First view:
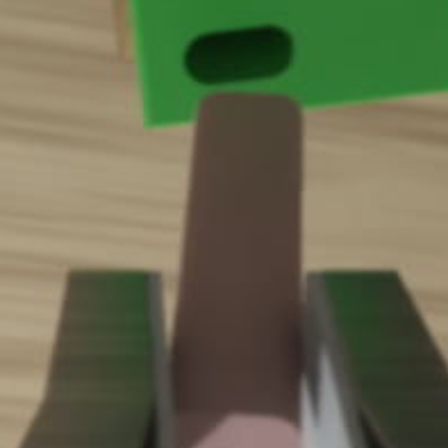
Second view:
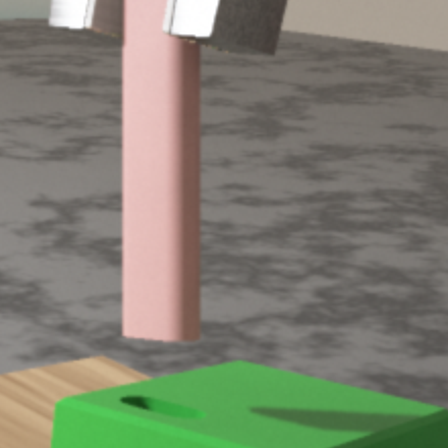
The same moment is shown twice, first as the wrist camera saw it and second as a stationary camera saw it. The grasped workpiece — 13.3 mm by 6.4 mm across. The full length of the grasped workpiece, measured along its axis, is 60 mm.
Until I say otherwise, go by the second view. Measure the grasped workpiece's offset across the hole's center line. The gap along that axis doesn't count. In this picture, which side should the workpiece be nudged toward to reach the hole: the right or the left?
It should be nudged toward the right.
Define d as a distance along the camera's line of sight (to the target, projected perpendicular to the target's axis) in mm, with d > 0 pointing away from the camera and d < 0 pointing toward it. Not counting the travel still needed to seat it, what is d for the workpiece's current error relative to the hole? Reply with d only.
-2
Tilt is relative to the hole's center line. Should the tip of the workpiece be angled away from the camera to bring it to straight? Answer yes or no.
yes
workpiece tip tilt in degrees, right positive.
6
